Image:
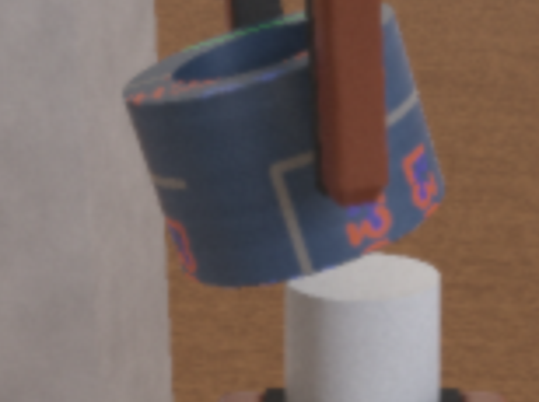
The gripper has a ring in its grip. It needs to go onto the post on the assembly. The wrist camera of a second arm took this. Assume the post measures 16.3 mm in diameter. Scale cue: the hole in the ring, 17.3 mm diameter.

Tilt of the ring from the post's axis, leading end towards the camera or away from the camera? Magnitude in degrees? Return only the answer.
3° away

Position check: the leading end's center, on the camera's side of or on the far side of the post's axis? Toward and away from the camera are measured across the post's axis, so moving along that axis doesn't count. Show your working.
Leading end at (313, 226), post at (362, 276)
Gap along the axis ≈ 7.6 mm
Pushed straight on, it lands at (314, 299)
Its miss has a component of 22.9 px towards the camera
Scale that way ≈ 3.06 px/mm
Offset = 22.9 / 3.06 = 7.5 mm
Answer: camera's side

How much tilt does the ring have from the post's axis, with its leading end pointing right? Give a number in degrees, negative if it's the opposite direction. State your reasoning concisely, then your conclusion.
Leading end at (313, 226)
10 mm back along its center line: (284, 133)
If it were straight, that would be at (313, 127)
The difference has a component of 28.9 px left
At about 10.23 px/mm, that's 28.9 / 10.23 = 2.8 mm
Its back end leans asin(2.8 / 10) = 16° that way, so its leading end points right
Answer: 16
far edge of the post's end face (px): (361, 253)
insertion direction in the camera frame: [0.00, 0.98, 0.20]
